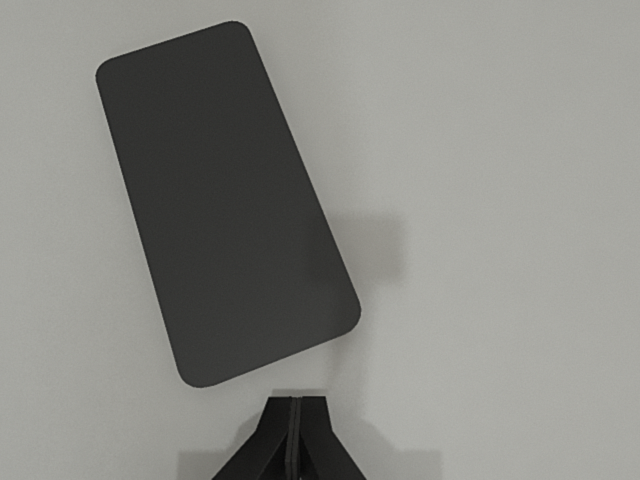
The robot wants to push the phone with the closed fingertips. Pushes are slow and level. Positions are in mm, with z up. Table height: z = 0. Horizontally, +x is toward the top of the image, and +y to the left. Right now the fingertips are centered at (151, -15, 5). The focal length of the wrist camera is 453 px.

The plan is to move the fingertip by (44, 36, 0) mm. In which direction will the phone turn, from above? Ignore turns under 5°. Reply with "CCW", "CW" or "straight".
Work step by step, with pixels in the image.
The push goes from (297, 418) to (206, 298).
In the image, it goes mostly up.
The center of mass is at (220, 187).
The push's line passes left of the center of mass.
Pushing up, left of the center of mass, turns it clockwise.
Answer: CW
